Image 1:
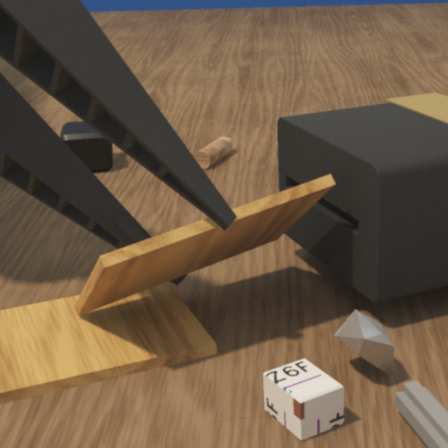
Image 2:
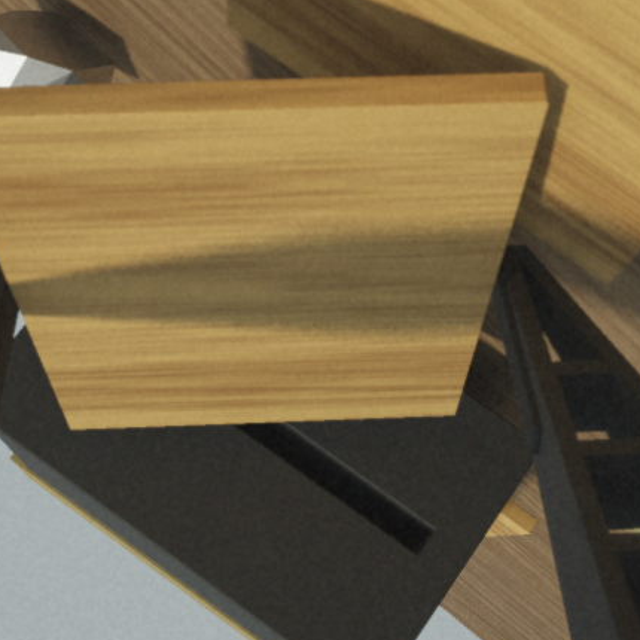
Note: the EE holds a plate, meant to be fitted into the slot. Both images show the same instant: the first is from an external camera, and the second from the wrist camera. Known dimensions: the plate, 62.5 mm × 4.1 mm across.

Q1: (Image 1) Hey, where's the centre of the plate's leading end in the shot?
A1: [302, 209]
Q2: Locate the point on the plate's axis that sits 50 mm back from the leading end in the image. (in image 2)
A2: [255, 268]
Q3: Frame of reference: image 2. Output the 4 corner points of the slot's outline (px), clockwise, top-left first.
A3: [132, 314], [435, 530], [418, 554], [114, 337]
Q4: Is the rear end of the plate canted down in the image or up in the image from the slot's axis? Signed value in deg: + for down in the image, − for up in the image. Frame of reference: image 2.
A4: -10
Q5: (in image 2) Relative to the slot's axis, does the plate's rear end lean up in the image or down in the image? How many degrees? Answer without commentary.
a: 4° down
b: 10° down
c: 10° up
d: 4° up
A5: c
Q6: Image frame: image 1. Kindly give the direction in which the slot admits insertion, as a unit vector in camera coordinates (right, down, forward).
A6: [0.91, -0.17, 0.39]
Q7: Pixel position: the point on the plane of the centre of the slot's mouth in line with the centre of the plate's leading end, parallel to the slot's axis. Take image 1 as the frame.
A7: [321, 205]
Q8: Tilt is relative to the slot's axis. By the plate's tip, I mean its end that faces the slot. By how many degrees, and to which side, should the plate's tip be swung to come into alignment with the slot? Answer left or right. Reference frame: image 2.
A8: 2 degrees, left
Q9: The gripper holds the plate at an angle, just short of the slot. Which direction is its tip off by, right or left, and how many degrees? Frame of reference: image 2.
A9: Right, 2 degrees
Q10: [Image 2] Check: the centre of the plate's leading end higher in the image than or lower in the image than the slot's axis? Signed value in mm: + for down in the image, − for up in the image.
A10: -2
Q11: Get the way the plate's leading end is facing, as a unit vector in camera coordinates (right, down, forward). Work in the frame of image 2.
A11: [-0.02, 0.44, 0.90]
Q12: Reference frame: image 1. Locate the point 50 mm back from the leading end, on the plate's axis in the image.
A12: [187, 251]
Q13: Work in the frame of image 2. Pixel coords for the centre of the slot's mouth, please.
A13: [272, 432]
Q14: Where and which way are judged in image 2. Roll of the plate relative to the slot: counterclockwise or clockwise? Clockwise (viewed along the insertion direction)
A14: counterclockwise
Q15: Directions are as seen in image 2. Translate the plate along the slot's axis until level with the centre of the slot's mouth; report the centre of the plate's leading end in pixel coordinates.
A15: [263, 421]
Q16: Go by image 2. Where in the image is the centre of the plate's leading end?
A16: [263, 411]
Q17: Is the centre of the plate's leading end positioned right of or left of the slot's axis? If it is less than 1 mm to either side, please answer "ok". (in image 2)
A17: left
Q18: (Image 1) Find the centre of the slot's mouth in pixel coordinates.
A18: [319, 202]
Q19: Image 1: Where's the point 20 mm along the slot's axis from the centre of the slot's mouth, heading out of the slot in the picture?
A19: [272, 210]
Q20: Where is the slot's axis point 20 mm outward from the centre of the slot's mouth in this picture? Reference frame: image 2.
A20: [275, 407]
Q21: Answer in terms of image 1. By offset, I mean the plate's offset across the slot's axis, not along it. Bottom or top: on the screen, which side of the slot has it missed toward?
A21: bottom
